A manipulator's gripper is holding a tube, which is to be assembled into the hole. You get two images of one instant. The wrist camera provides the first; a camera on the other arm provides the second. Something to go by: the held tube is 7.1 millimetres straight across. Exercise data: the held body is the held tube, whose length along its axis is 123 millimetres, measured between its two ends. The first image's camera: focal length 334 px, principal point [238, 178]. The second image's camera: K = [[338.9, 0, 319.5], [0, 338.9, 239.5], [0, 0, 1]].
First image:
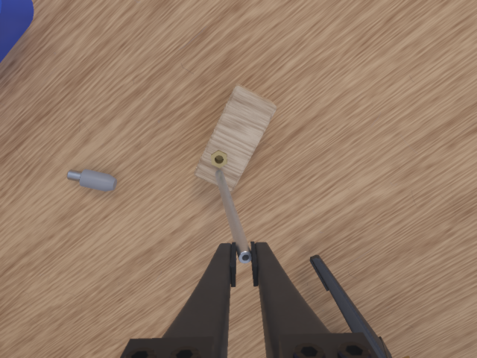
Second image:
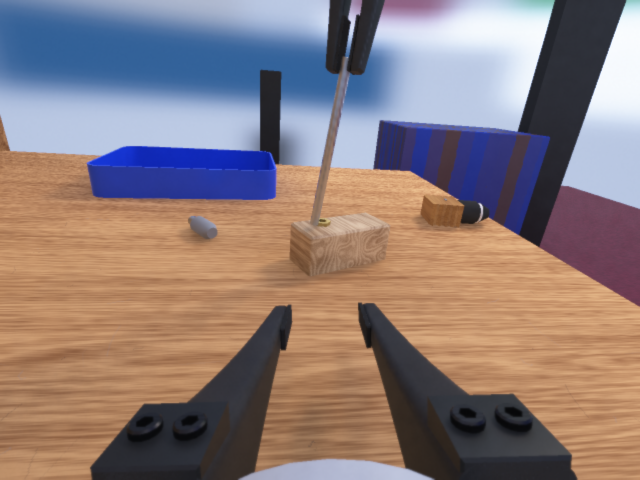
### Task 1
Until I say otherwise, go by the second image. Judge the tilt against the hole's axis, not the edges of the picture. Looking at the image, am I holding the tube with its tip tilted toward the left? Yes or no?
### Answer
Yes

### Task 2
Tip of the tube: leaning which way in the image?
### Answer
Left

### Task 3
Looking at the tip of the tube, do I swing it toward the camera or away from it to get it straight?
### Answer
Toward

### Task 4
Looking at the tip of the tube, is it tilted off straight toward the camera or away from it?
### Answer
Away

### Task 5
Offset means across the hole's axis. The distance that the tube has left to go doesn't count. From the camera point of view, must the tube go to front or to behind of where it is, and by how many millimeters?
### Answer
To behind, 11 mm

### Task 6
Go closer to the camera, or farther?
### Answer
Farther.

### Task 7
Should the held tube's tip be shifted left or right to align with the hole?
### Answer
Right

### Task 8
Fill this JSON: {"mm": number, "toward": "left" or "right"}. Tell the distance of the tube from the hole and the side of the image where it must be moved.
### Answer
{"mm": 6, "toward": "right"}
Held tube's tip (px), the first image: [219, 174]
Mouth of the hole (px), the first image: [219, 159]
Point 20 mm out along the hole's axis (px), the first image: [217, 166]
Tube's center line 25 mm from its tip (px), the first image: [222, 185]
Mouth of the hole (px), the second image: [322, 220]
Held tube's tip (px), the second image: [314, 223]
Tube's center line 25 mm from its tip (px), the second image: [319, 195]
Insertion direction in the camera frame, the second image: [-0.07, 0.92, 0.39]
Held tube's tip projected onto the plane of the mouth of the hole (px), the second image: [314, 224]
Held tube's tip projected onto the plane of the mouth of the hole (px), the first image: [219, 173]
